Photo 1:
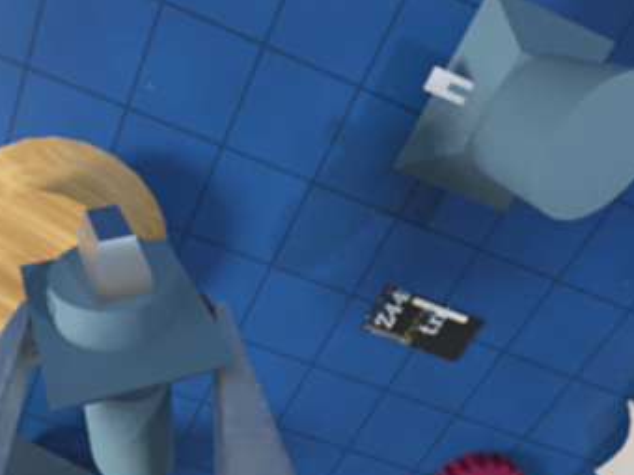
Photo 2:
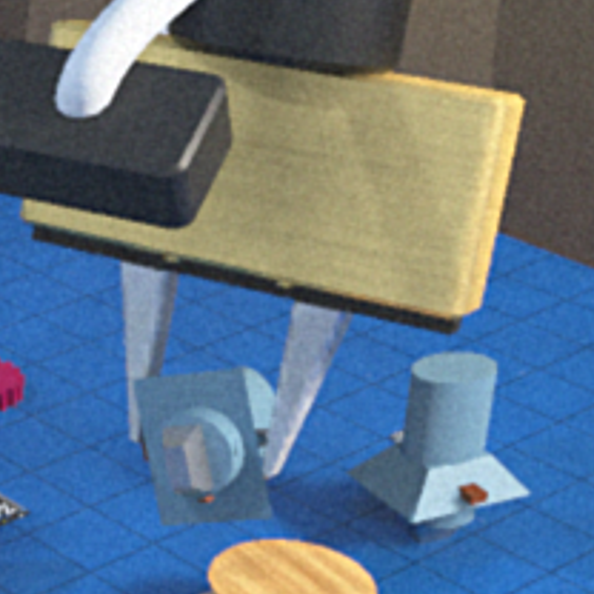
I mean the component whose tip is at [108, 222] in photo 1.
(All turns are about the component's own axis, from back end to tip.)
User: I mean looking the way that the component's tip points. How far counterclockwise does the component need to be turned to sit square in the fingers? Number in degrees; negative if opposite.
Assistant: 20
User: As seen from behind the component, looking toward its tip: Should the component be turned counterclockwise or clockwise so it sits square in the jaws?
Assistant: Counterclockwise
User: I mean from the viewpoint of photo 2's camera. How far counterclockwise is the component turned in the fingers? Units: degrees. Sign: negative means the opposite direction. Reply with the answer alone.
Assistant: 20
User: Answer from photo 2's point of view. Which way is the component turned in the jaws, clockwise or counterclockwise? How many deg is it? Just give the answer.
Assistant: 20° counterclockwise
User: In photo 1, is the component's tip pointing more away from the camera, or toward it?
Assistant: Toward
